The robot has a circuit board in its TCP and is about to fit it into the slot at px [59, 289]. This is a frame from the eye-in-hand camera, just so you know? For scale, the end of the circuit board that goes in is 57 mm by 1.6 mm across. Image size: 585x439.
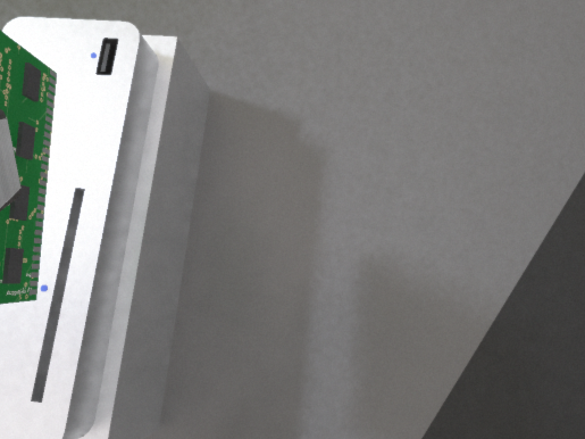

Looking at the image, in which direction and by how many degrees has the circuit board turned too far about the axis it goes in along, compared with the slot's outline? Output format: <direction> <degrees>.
counterclockwise 5
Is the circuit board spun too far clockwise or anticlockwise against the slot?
anticlockwise
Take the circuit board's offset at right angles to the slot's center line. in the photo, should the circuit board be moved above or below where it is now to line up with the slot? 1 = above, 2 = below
2
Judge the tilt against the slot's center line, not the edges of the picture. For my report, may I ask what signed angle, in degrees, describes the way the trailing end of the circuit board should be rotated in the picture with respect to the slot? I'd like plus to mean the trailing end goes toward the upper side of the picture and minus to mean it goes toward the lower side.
+4°
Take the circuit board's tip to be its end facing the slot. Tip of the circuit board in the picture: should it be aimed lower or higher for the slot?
lower
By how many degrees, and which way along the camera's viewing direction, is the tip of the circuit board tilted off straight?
4° away from the camera
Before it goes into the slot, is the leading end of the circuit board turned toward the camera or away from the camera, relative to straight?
away
